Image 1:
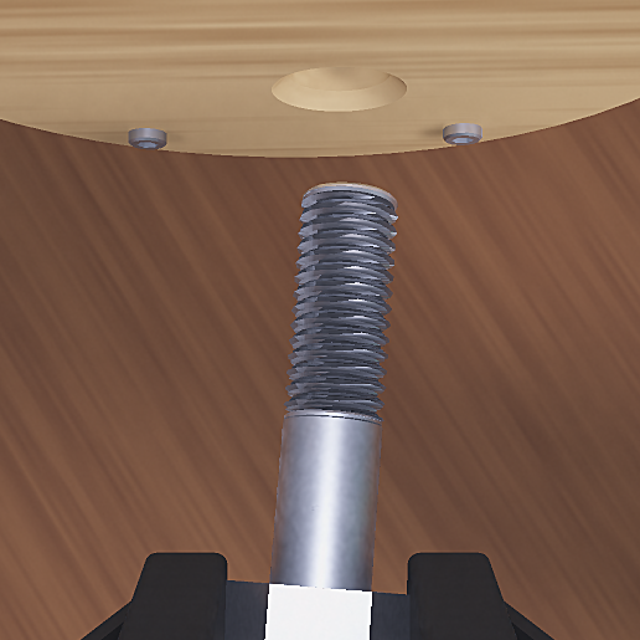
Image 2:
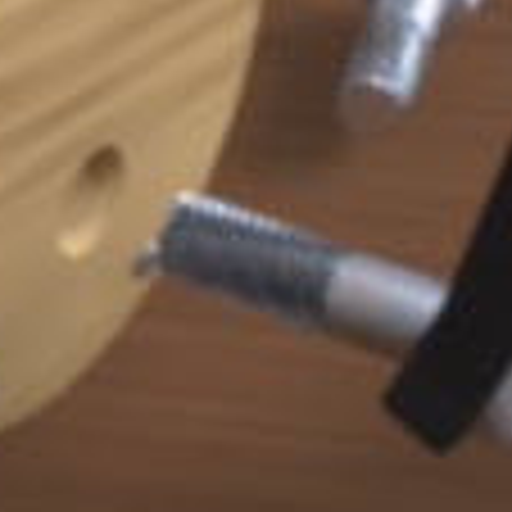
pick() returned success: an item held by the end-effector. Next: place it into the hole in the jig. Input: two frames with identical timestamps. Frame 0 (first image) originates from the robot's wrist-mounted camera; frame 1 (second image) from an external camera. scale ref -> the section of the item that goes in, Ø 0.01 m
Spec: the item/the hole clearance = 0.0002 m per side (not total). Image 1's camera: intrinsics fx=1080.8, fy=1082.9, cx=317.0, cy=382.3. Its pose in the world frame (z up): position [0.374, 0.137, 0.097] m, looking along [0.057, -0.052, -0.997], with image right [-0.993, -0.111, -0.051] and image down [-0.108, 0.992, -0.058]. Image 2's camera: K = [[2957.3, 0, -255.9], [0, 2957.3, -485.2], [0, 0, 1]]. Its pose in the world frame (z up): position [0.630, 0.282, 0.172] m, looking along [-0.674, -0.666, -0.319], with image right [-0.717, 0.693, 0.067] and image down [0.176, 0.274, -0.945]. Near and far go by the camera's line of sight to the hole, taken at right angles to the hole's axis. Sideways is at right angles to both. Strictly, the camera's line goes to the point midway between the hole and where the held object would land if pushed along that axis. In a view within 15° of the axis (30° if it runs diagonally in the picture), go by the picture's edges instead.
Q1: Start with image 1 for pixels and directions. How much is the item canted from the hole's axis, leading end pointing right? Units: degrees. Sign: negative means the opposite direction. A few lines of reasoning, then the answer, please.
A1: Leading end at (350, 198)
30 mm back along its center line: (327, 495)
If it were straight, that would be at (350, 497)
The difference has a component of 23.2 px left
At about 10.21 px/mm, that's 23.2 / 10.21 = 2.3 mm
Its back end leans asin(2.3 / 30) = 4° that way, so its leading end points right
Final answer: 4
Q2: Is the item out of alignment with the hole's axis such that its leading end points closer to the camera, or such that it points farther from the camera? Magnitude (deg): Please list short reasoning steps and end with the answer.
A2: If it were straight, the item would be seen about 77° from end-on
It's seen about 70° from end-on
Its back end leans 77 - 70 = 7° closer to the camera, so its leading end points farther from the camera
Final answer: Farther, 7°
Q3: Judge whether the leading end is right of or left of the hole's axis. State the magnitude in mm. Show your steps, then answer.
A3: Leading end at (350, 198), hole at (339, 90)
Gap along the axis ≈ 11.2 mm
Pushed straight in, it lands at (350, 89)
Its miss has a component of 10.8 px right
Scale that way ≈ 9.81 px/mm
Offset = 10.8 / 9.81 = 1.1 mm
Final answer: Right, 1.1 mm
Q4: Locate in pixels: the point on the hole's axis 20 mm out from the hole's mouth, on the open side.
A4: (339, 285)
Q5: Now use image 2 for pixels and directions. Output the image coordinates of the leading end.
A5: (178, 233)
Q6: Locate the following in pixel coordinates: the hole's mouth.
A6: (91, 200)
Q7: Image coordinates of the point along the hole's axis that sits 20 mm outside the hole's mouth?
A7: (239, 269)
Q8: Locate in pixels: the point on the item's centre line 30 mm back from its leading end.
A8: (406, 318)
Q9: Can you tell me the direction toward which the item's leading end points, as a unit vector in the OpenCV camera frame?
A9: [-0.72, -0.14, 0.68]
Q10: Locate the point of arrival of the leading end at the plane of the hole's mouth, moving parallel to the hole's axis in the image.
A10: (97, 195)
